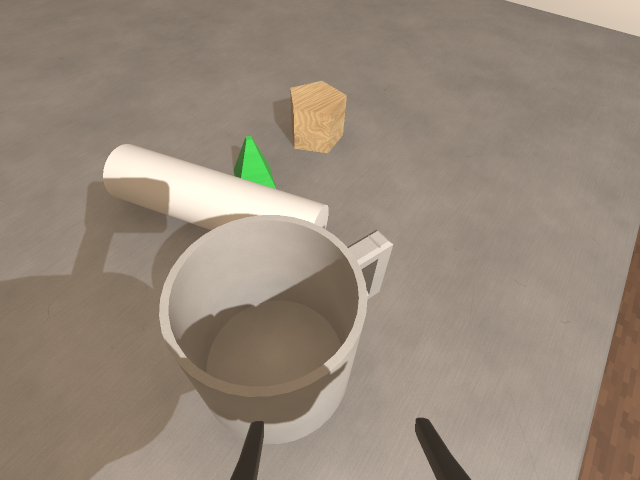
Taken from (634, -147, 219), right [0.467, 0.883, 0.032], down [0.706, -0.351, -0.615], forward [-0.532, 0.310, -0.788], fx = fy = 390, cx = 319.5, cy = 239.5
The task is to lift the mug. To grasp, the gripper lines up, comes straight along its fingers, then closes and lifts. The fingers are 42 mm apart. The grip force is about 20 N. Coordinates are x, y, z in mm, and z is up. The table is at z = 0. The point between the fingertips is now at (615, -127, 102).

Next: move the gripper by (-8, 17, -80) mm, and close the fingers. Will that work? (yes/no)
no

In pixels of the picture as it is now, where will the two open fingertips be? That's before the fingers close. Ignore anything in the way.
(305, 433) and (395, 431)

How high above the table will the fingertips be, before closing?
22 mm
